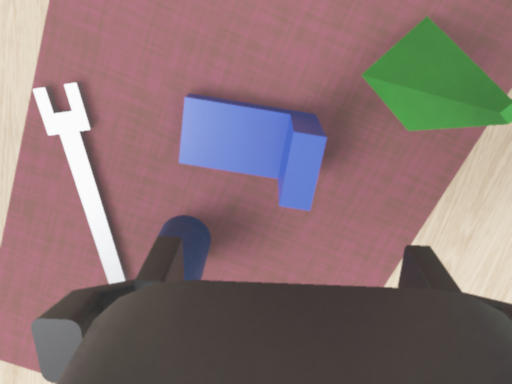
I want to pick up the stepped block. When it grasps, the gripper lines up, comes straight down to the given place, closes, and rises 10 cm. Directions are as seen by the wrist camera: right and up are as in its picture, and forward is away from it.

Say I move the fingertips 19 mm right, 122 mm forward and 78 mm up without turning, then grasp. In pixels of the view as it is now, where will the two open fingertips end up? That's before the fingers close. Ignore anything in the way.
(246, 106) and (363, 110)

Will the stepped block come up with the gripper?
No

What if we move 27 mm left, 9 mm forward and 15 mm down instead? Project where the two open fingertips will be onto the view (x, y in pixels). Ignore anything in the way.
(114, 295) and (318, 303)

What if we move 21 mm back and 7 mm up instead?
(171, 246) and (426, 256)
